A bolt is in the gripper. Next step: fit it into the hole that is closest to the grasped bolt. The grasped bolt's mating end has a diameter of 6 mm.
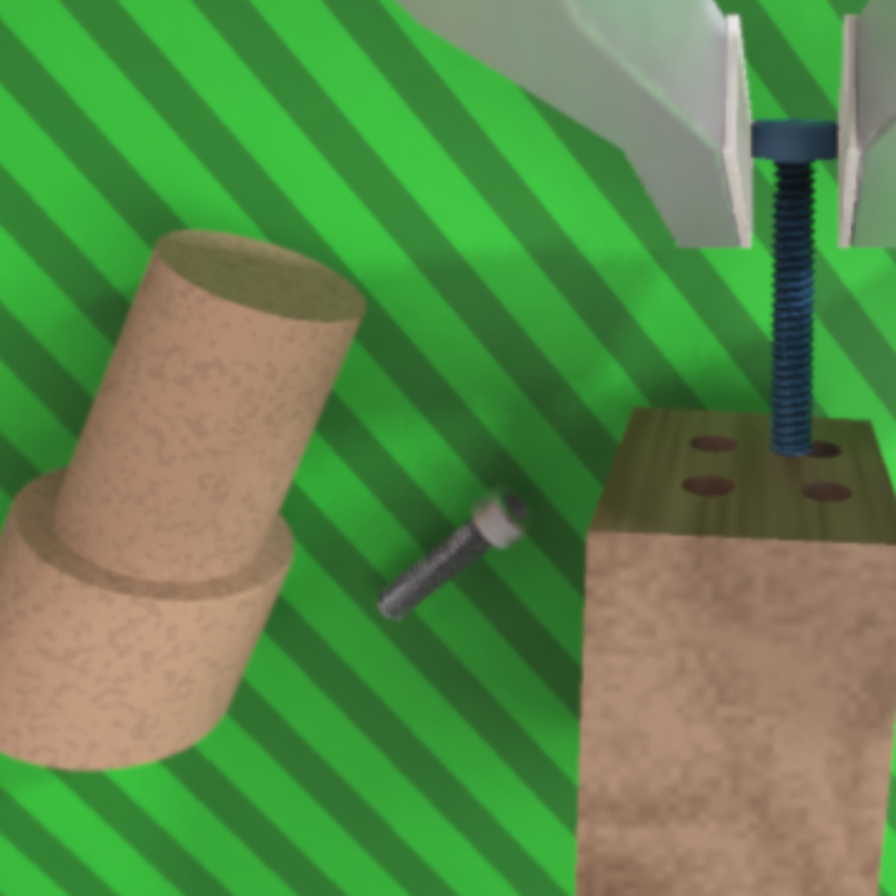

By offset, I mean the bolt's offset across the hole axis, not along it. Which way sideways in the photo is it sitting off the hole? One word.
left
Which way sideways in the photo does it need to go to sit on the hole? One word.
right
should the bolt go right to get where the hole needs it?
yes
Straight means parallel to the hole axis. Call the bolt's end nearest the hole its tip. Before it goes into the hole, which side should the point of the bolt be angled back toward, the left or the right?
It should be angled back toward the left.
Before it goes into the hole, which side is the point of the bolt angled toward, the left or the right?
It's angled toward the right.
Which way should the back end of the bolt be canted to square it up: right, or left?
It should be canted right.
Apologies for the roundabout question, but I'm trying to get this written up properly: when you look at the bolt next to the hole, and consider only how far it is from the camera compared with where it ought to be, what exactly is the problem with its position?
It's too close to the camera
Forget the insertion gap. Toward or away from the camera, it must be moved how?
Away from the camera
